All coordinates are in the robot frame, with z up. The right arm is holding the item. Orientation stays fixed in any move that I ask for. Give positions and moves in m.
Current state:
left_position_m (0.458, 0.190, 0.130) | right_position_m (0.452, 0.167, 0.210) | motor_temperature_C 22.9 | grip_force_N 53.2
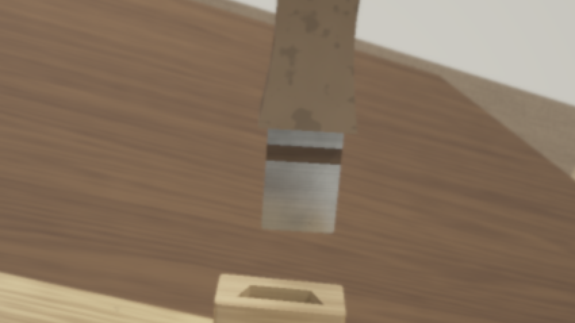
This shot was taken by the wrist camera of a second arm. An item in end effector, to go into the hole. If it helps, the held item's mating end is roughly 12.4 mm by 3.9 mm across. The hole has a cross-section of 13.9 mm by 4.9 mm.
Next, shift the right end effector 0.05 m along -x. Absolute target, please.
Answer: (0.402, 0.167, 0.210)
